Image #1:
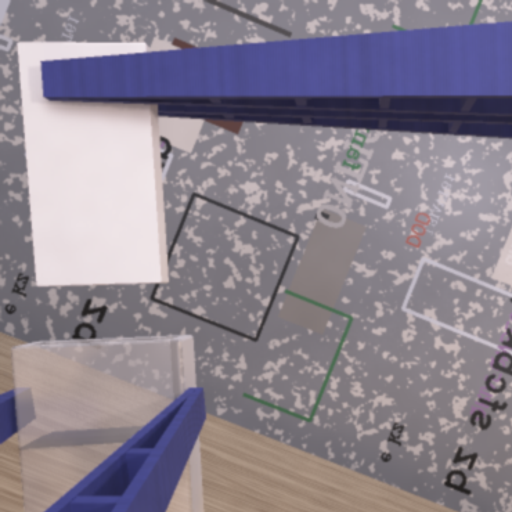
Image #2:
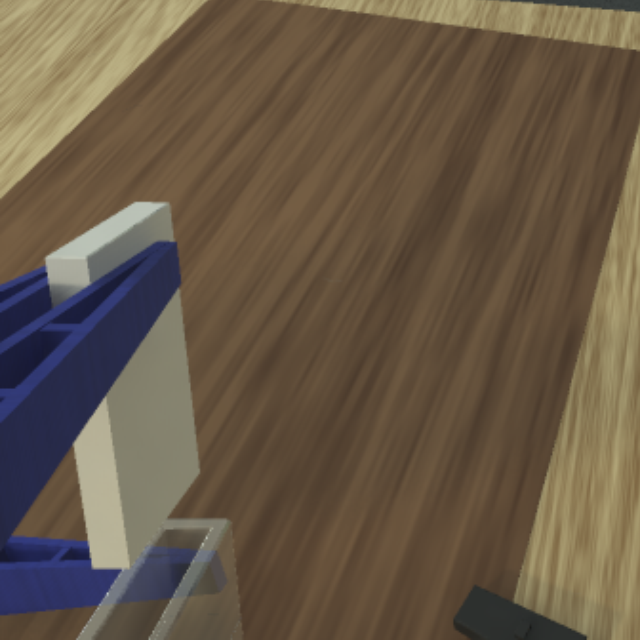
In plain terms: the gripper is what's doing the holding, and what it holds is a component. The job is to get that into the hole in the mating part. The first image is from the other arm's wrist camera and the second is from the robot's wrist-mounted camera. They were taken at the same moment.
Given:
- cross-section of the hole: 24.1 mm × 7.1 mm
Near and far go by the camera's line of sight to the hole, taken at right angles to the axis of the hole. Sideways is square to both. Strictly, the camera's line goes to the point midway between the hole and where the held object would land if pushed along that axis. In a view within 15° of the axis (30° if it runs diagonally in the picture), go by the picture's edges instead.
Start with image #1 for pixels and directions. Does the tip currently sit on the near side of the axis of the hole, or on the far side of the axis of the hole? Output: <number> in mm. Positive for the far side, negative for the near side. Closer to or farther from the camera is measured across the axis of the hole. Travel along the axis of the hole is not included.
0.3
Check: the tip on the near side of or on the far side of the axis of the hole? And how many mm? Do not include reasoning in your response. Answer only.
Far side, 0.3 mm
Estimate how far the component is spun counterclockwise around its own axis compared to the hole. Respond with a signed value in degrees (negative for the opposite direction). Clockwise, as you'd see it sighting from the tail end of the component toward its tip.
-3
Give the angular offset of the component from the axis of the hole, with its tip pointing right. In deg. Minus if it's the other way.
0
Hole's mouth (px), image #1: (107, 340)
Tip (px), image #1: (104, 284)
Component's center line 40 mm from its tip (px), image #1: (89, 65)
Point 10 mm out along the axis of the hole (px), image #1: (103, 287)
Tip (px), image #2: (150, 517)
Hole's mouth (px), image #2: (156, 579)
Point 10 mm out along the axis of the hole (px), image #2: (148, 520)
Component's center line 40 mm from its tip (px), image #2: (115, 251)
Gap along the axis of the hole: 10.5 mm
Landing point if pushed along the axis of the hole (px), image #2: (158, 580)
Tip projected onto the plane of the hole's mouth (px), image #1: (108, 340)
